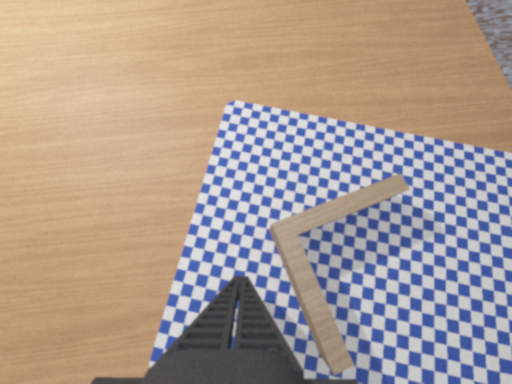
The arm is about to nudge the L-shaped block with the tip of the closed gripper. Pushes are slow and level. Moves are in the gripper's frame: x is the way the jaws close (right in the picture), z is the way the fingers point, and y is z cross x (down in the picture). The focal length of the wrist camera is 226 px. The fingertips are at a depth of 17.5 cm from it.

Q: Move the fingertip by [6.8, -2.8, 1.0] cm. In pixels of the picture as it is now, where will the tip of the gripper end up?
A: [325, 241]

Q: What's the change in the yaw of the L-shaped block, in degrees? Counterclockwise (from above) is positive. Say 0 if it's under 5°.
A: 0
